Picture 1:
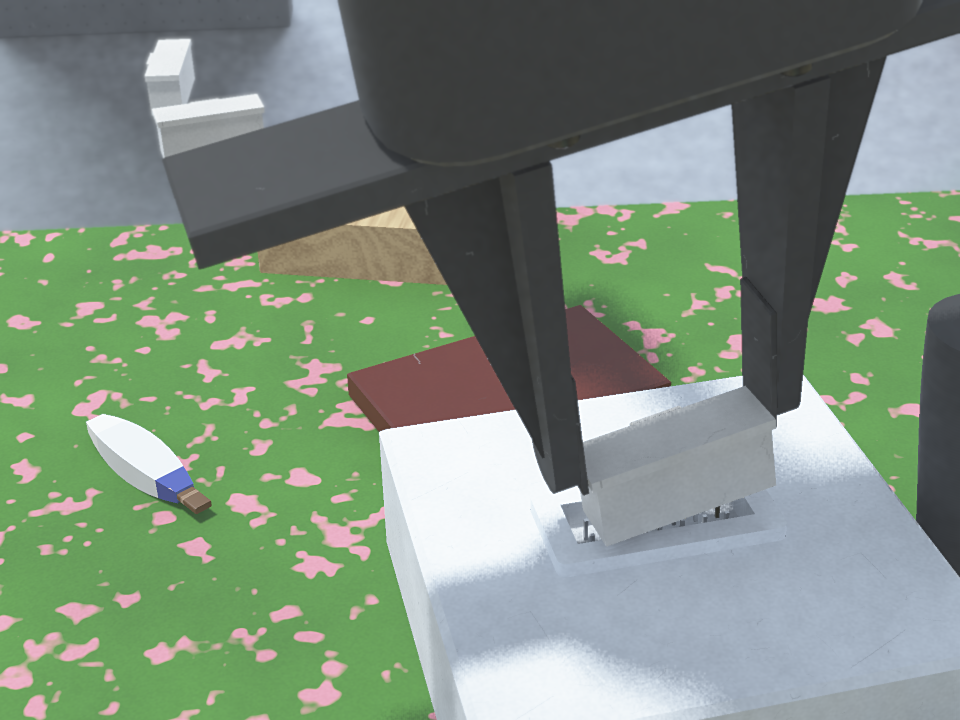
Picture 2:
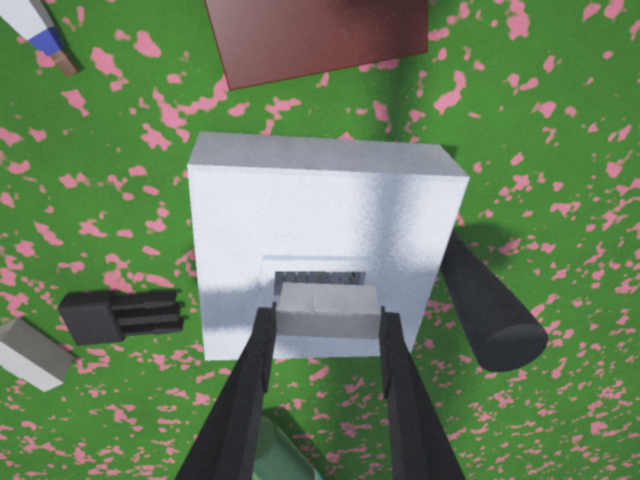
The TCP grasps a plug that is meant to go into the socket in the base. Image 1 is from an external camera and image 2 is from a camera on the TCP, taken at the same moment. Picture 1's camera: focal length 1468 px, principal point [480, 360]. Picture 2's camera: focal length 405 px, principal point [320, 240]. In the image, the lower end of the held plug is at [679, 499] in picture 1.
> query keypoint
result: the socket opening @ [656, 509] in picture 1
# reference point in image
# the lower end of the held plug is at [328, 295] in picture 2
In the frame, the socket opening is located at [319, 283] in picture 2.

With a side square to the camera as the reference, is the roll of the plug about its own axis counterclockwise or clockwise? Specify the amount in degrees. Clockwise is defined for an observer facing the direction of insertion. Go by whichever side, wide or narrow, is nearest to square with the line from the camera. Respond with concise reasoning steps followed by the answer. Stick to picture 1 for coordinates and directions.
Across its leading end, its midline runs from [594, 529] to [762, 469]
Square to the camera, that would run from [588, 509] to [771, 488]
So it's rolled about 20° counterclockwise
Answer: counterclockwise, 20°

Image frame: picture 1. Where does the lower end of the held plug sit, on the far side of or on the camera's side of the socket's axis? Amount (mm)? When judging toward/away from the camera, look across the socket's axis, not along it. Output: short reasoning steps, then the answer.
Picture 1: leading end at [679, 499], socket at [656, 509]
Picture 2: leading end at [328, 295], socket at [319, 283]
Let g be the gap along the axis, d the offset away from picture 1's camera, and s the offset to the right in picture 1
s ≈ 3.8 mm
In picture 1 it looks 2.0 mm out along the axis: 0.78 g + 0.62 d - 0.01 s = 2.0
In picture 2 it looks 4.8 mm out along the axis: 0.66 g - 0.62 d + 0.43 s = 4.8
Solving: g = 3.6 mm, d = -1.3 mm
Answer: camera's side, 1.3 mm

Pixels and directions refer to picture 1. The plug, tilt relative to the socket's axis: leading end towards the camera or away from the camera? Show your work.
If it were straight, the plug would be seen about 52° from end-on
It's seen about 50° from end-on
Its rear end leans 52 - 50 = 2° towards the camera, so its leading end points away from the camera
Answer: away

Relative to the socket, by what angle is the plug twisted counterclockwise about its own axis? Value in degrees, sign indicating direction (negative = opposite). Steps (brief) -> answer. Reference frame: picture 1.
Across its leading end, its midline runs from [594, 529] to [762, 469]
Matched to the socket, that would run from [592, 524] to [765, 474]
So it's rolled about 5° counterclockwise
Answer: 5

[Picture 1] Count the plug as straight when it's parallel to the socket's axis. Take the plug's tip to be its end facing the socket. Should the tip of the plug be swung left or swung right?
It should be swung left.

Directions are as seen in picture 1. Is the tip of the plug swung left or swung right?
It's swung right.

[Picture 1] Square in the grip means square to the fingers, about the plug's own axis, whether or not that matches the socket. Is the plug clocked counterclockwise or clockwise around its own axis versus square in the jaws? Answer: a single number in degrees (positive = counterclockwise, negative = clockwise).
0
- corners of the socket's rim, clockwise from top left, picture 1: [560, 504], [731, 476], [755, 514], [577, 544]
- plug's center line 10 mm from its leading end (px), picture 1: [673, 455]
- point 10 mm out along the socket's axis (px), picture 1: [659, 464]
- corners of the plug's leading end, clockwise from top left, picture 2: [283, 281], [375, 285], [372, 308], [284, 305]
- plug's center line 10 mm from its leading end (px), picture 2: [328, 314]
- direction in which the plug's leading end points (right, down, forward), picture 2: [0.04, -0.55, 0.84]
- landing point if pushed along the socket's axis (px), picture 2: [327, 288]
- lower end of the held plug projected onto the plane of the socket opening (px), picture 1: [678, 515]

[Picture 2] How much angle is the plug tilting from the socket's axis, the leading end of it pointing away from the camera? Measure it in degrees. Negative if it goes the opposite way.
3

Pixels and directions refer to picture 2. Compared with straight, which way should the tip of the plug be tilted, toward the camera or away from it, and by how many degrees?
Toward the camera, 3°
